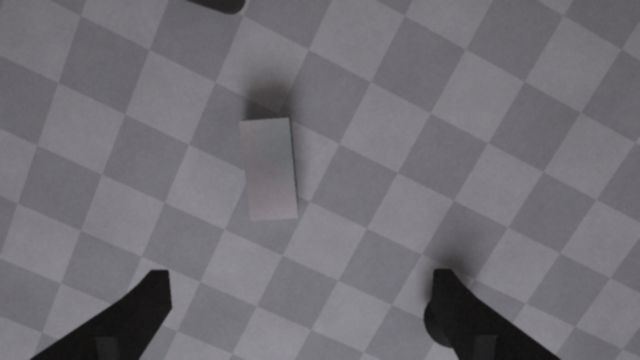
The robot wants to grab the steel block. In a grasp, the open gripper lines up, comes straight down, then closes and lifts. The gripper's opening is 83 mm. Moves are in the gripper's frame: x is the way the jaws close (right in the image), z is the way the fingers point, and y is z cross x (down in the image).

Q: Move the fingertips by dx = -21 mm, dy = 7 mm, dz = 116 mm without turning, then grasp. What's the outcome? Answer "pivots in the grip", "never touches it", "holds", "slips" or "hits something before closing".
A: holds
